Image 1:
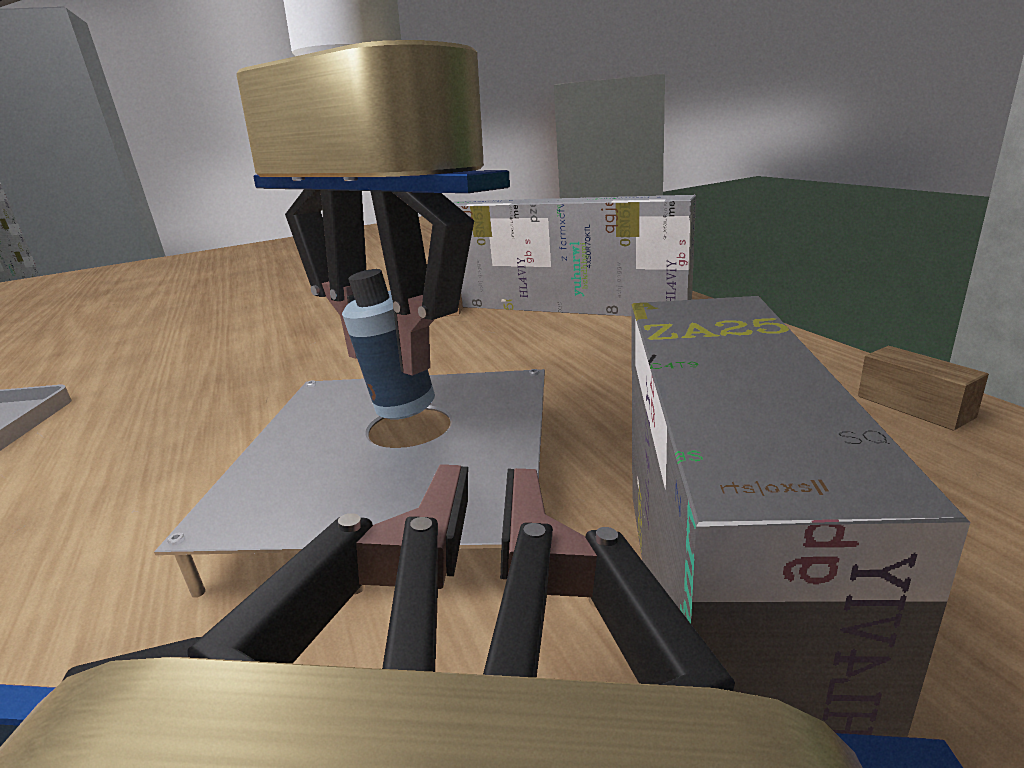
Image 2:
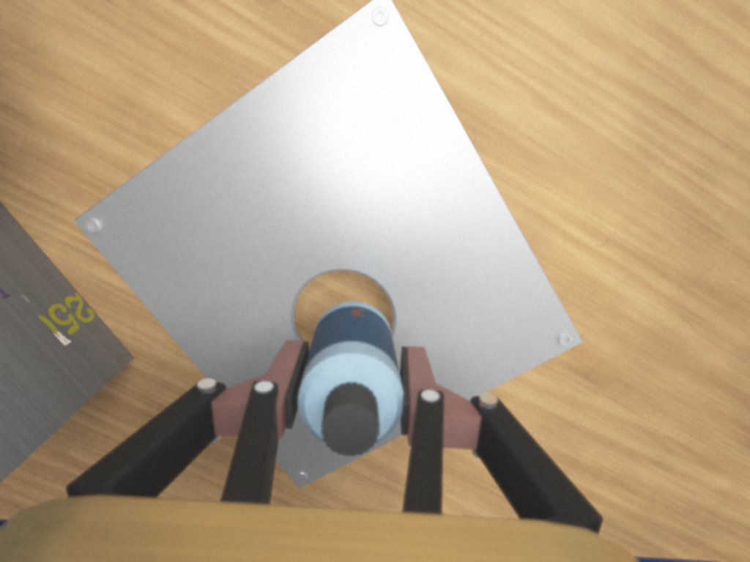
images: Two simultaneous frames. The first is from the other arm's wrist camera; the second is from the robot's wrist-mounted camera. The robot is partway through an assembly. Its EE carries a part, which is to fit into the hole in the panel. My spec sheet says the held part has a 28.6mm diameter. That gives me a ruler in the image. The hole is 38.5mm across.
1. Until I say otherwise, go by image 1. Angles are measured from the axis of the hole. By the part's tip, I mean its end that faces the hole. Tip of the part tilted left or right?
Right

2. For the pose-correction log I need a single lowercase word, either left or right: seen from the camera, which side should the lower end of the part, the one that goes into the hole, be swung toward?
left

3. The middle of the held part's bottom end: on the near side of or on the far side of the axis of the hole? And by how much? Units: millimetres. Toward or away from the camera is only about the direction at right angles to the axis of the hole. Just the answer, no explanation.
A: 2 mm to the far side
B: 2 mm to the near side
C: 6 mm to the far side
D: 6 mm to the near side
C

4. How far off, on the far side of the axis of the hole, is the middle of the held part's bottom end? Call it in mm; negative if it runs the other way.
+6
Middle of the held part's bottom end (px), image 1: (406, 405)
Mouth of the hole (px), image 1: (409, 425)
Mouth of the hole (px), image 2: (343, 319)
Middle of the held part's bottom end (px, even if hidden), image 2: (352, 336)
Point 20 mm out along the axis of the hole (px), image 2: (338, 342)
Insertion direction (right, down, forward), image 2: [0.03, -0.32, 0.95]
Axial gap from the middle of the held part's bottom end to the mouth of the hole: 8 mm
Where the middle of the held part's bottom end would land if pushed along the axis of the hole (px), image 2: (354, 328)
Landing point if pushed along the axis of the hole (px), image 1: (408, 419)
